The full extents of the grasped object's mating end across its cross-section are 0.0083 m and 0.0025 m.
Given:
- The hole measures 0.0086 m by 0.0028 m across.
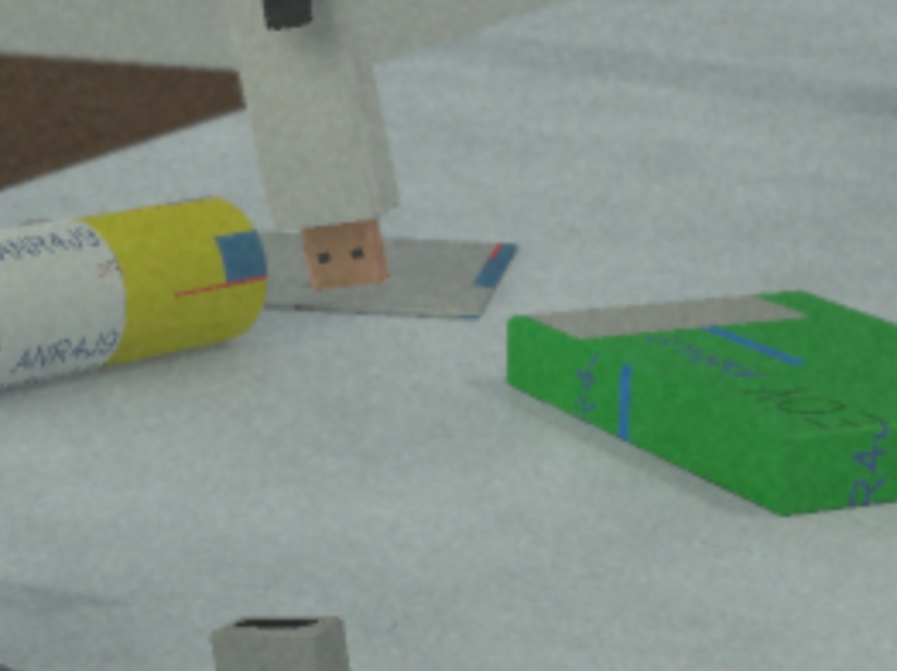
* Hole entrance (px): [276, 623]
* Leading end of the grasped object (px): [351, 284]
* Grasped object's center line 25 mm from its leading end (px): [299, 42]
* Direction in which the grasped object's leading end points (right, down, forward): [0.20, 0.97, 0.14]
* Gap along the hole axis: 26 mm
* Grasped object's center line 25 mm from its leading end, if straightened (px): [316, 37]
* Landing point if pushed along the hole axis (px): [387, 537]

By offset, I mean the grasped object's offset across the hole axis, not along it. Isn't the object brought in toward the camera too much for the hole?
No

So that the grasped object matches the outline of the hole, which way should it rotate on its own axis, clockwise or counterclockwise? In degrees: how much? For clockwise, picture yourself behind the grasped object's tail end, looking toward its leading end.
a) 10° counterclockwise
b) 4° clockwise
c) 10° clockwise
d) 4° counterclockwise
c

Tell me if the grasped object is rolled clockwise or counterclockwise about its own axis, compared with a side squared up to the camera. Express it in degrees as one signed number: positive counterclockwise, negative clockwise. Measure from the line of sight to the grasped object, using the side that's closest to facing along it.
-23

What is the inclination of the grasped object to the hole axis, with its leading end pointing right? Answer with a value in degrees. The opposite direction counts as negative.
4

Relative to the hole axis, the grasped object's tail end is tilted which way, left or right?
Left

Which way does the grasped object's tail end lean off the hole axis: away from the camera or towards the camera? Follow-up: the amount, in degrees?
Towards, 6°

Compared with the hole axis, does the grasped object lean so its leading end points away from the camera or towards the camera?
Away
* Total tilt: 7°
